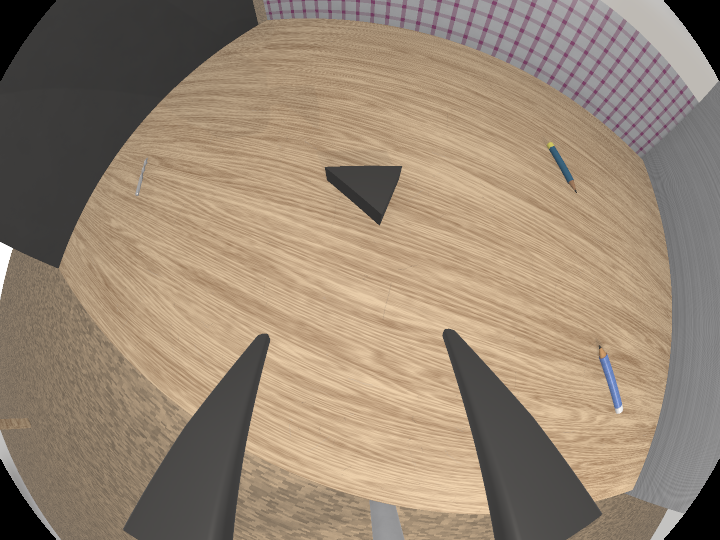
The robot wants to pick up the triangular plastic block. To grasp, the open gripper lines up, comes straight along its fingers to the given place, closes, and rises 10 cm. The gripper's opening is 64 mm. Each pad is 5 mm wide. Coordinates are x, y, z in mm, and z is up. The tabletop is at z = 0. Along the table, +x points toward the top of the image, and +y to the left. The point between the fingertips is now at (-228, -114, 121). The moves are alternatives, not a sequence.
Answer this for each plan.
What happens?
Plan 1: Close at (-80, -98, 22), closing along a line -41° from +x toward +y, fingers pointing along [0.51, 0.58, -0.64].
It slips out of the fingers as they lift.
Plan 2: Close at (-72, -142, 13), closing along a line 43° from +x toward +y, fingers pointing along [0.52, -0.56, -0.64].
It slips out of the fingers as they lift.
